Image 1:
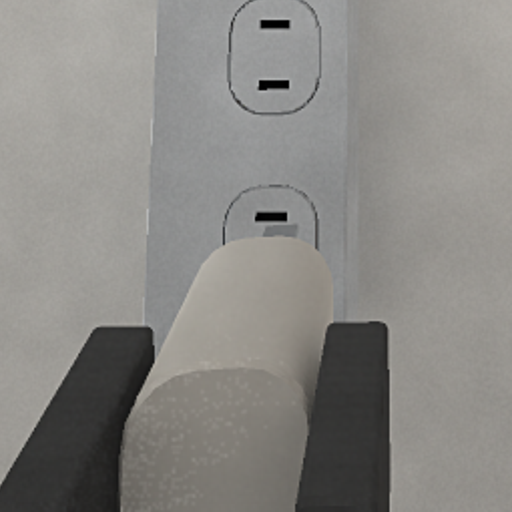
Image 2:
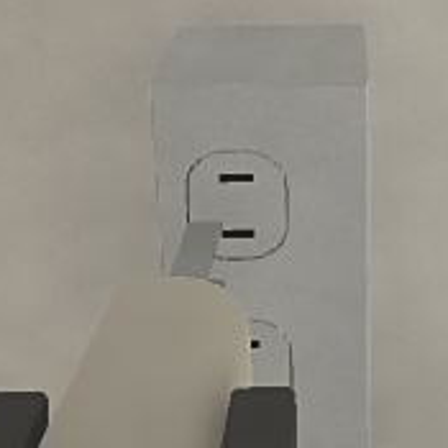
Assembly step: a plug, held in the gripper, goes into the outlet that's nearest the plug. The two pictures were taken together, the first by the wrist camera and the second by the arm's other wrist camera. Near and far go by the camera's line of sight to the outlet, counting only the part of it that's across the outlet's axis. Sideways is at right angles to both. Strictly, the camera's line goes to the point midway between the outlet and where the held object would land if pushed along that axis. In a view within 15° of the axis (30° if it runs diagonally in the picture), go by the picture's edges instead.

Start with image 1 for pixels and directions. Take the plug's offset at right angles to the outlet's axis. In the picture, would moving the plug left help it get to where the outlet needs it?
Yes

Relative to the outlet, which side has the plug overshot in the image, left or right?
Right

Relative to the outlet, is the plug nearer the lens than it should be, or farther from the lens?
Nearer

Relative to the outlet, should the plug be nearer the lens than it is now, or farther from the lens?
Farther

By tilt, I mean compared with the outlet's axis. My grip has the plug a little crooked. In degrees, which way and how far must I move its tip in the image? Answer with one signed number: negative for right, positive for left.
-3°

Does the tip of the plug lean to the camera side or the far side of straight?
It leans to the far side, by 2°.
